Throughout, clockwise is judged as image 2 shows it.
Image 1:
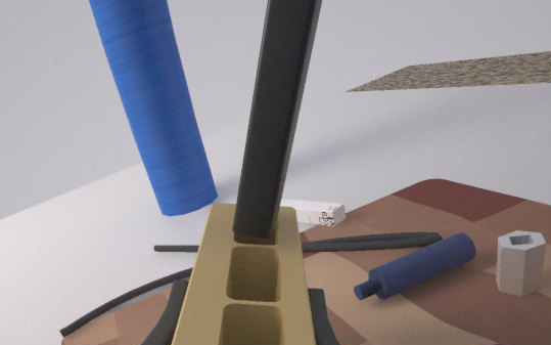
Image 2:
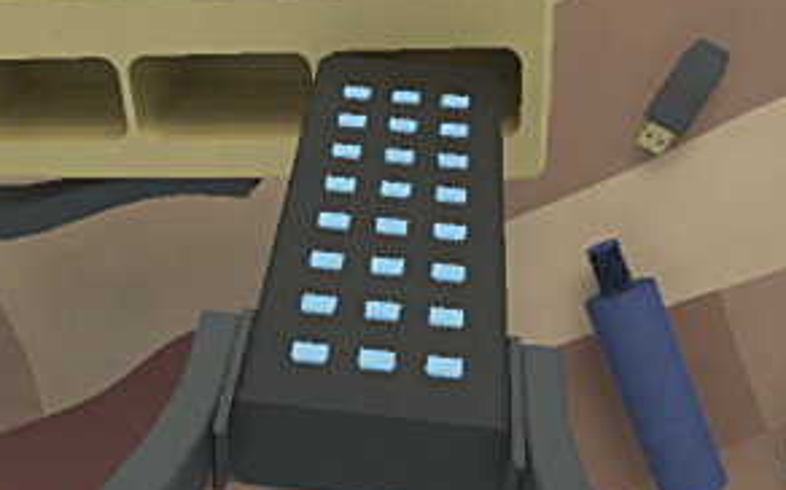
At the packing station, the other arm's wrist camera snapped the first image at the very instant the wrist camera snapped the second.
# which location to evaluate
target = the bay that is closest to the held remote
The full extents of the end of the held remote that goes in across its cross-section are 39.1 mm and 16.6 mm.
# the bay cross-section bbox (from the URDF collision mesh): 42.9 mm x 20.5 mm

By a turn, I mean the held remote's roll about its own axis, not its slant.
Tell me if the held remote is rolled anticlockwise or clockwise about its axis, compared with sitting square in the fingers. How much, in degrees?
0°
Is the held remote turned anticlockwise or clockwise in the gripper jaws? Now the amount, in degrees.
0°
